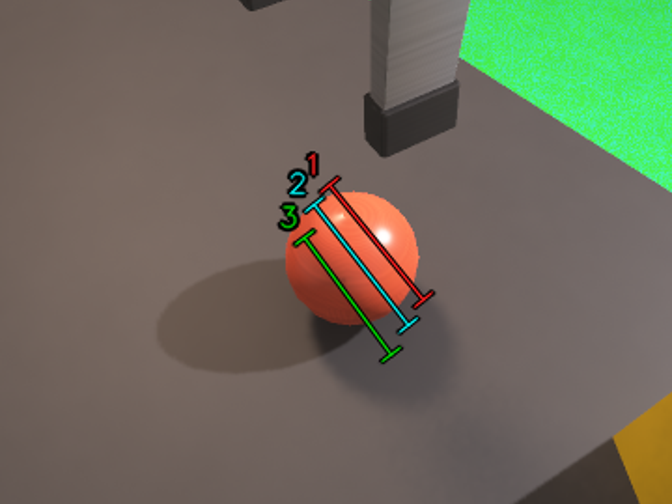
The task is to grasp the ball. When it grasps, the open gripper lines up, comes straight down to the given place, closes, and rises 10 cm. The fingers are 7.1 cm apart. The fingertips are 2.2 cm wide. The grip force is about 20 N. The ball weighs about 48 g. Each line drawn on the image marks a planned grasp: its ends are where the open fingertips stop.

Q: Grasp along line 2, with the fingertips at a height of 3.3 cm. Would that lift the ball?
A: Yes.
